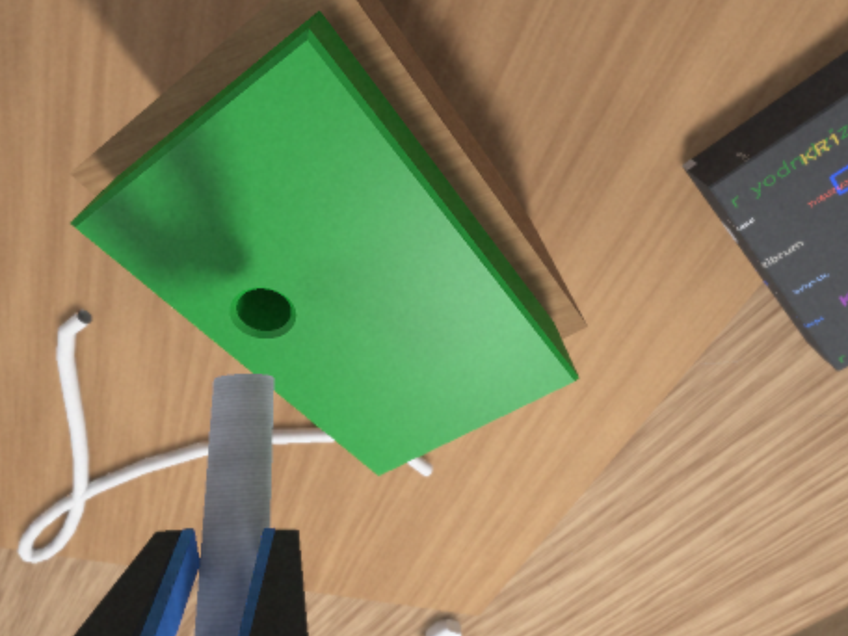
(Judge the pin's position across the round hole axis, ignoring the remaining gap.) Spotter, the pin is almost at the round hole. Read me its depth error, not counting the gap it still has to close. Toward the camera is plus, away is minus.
+1.8 mm
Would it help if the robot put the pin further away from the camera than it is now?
Yes
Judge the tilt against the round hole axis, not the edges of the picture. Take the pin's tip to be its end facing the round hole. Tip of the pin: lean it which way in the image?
Right
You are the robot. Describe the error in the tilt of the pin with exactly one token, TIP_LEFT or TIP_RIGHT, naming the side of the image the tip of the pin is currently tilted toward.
TIP_LEFT
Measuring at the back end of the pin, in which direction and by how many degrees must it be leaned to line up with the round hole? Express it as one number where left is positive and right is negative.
+13°
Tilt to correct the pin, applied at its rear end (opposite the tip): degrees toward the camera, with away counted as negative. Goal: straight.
32°
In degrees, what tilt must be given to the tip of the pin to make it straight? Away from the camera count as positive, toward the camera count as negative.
+32°
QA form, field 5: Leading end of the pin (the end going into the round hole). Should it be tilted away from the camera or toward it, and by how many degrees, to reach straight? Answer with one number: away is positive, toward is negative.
32°
